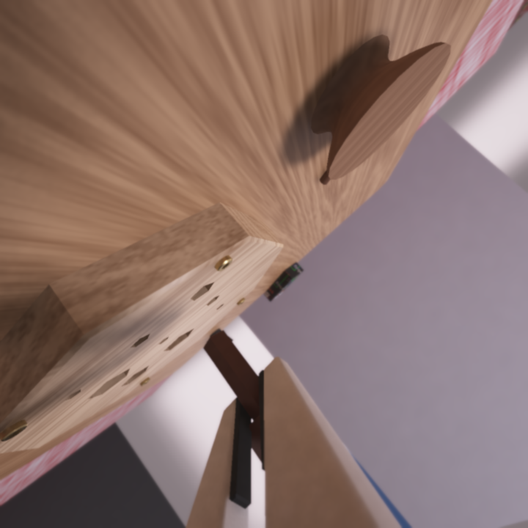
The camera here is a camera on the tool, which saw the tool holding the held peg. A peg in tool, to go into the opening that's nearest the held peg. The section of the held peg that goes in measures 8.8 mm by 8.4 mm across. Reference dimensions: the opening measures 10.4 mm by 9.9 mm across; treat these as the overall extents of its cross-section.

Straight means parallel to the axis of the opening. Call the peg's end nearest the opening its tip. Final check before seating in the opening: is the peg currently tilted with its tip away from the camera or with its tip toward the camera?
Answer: It is tilted with its tip 14.9° away from the camera.
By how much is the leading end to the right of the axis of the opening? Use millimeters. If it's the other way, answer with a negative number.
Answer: -6.6
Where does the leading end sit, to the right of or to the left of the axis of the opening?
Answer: left
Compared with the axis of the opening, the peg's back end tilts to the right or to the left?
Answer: left
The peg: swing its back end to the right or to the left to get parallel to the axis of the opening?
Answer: right
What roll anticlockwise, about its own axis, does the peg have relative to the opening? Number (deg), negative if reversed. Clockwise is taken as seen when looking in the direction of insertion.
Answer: 22.6
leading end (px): (214, 339)
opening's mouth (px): (202, 291)
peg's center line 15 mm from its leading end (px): (241, 376)
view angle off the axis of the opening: 76.4°
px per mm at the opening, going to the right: 2.9
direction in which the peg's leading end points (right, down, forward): [-0.62, -0.66, 0.42]
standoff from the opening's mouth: 15.6 mm
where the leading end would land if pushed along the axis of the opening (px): (186, 303)
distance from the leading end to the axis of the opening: 6.6 mm
